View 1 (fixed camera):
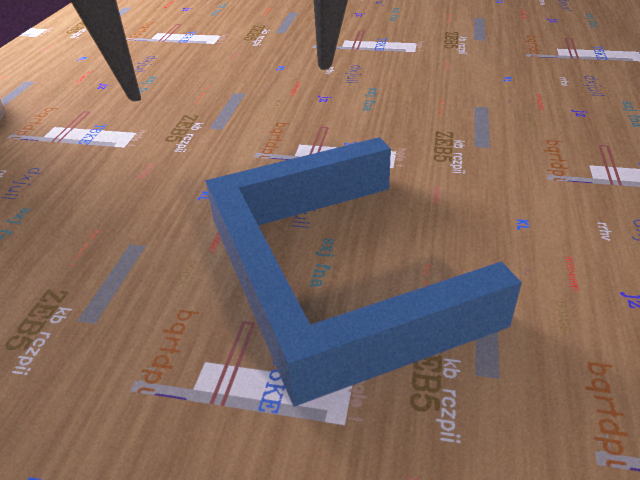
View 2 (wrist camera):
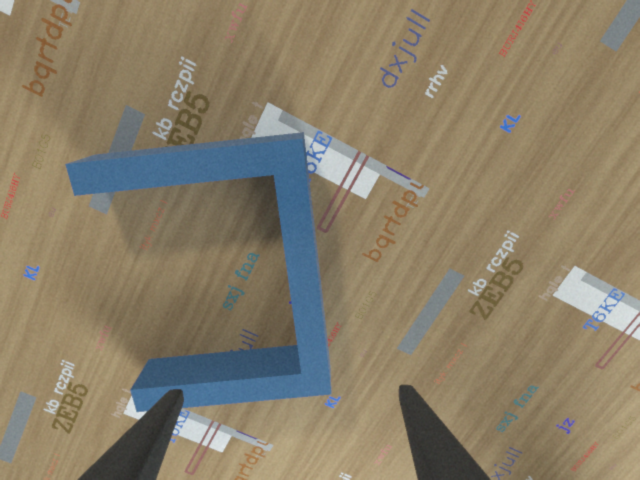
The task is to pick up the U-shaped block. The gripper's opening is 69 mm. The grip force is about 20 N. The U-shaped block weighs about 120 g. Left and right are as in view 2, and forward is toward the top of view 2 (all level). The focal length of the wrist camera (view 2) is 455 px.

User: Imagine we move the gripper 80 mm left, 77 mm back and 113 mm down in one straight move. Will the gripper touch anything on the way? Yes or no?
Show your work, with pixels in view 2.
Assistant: Path of the gripper's tip: (291, 393) to (172, 379)
Height above the table: 112 mm to -1 mm
After 117 mm, a finger hits the U-shaped block at (256, 384).
Answer: Yes

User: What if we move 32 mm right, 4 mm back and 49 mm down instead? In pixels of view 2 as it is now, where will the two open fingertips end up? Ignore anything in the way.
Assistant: (291, 327) and (453, 324)

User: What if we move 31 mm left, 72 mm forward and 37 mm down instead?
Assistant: (102, 152) and (301, 148)
